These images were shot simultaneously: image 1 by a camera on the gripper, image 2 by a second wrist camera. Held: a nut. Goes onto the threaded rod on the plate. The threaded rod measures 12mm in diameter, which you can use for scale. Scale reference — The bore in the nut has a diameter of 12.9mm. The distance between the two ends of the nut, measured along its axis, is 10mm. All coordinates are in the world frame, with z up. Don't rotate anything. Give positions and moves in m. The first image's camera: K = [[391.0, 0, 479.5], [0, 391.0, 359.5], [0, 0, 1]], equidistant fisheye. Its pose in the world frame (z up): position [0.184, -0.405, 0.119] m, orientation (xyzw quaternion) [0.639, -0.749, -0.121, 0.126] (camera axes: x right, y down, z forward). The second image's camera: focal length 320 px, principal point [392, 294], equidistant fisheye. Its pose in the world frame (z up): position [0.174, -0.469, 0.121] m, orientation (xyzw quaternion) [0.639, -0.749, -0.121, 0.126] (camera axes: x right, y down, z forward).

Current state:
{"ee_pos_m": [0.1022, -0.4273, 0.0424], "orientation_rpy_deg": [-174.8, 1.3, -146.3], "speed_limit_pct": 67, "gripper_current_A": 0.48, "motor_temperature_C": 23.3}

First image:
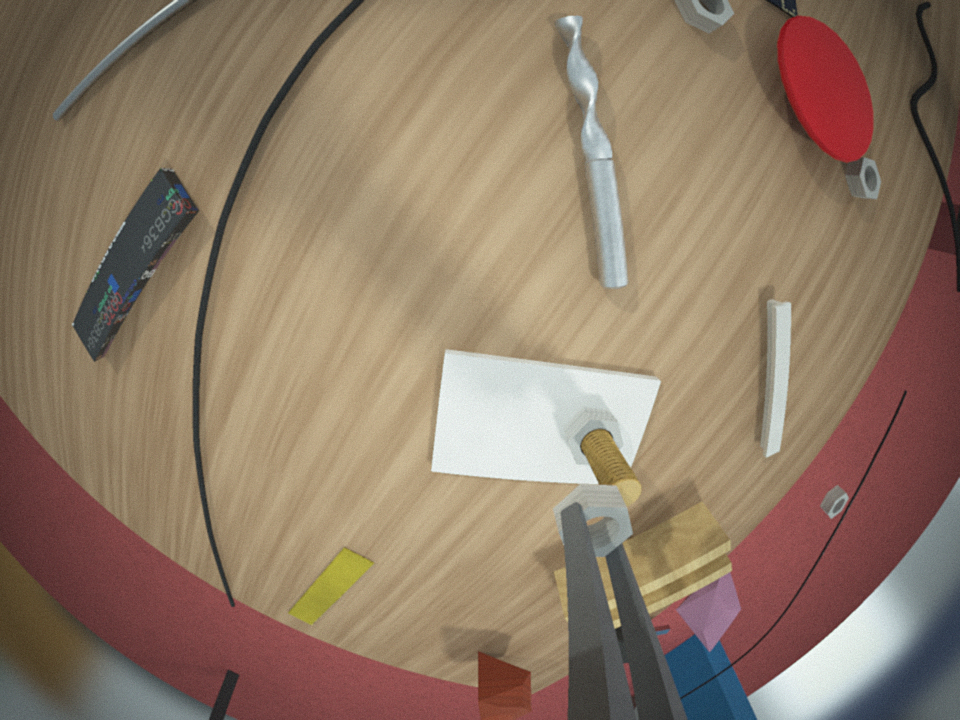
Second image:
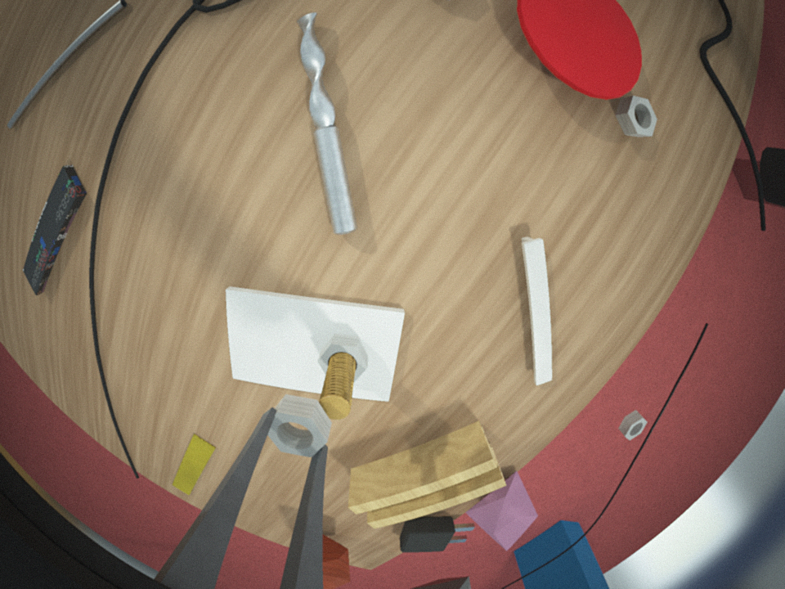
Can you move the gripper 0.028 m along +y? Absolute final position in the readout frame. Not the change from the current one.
[0.1022, -0.3993, 0.0424]
